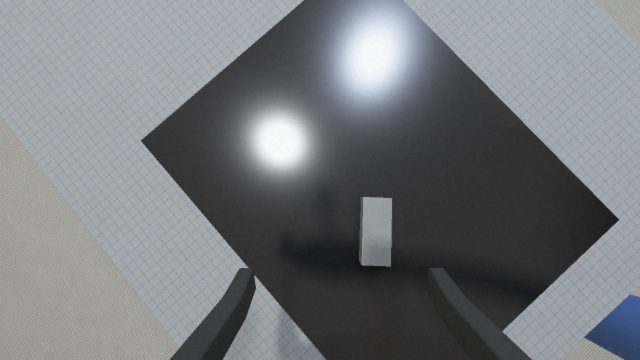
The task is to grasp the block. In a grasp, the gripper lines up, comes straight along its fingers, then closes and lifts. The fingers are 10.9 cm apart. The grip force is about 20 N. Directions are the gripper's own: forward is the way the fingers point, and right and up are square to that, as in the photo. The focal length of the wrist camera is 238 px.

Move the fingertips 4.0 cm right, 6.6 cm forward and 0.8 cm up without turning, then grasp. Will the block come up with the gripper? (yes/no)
yes

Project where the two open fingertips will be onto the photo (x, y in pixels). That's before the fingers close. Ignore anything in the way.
(318, 215) and (443, 214)

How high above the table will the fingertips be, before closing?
1.6 cm
